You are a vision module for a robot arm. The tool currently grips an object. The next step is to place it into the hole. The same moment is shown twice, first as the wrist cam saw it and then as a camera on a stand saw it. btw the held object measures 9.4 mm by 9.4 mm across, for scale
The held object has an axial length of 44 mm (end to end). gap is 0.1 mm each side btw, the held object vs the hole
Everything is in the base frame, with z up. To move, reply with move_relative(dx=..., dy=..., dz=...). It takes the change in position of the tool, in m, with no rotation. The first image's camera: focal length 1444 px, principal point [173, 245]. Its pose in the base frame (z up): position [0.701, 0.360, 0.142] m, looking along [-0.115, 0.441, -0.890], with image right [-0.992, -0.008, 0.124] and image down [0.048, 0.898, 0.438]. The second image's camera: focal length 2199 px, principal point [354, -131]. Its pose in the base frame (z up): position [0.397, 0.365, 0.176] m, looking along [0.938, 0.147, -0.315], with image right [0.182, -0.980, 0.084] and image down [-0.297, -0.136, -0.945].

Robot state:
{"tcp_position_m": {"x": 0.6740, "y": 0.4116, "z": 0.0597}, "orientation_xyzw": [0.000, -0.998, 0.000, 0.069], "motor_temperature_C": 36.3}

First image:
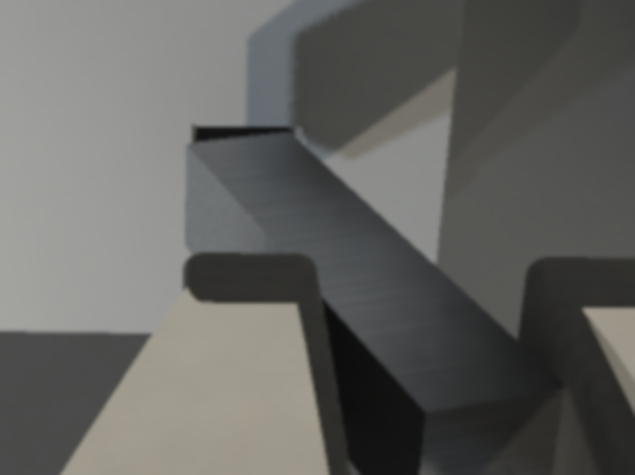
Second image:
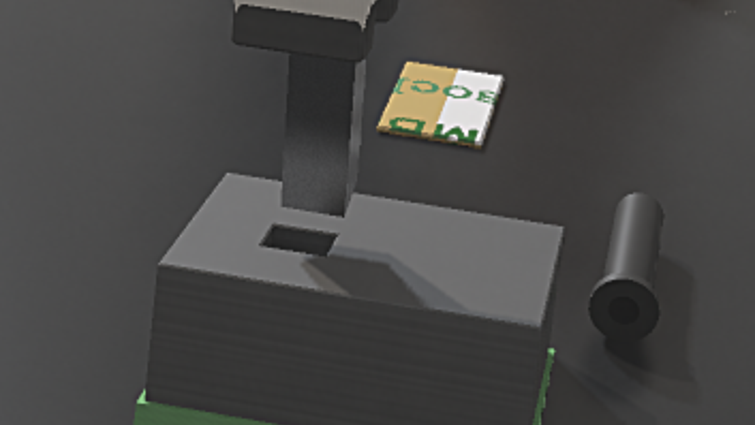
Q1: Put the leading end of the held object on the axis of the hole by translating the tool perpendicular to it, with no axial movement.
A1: move_relative(dx=-0.0012, dy=0.0019, dz=0.0002)
